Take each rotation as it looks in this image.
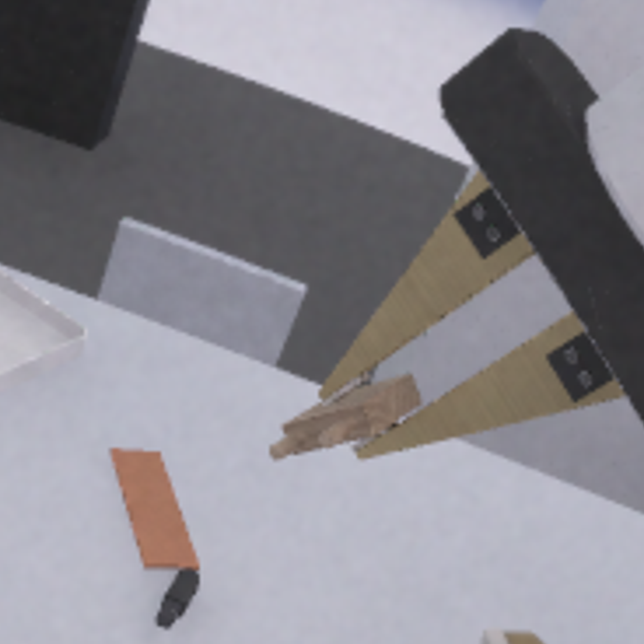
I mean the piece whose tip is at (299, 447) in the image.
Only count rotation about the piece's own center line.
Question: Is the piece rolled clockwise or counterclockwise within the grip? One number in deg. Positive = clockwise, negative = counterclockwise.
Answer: +15
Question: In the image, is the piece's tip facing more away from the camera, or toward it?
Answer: Toward
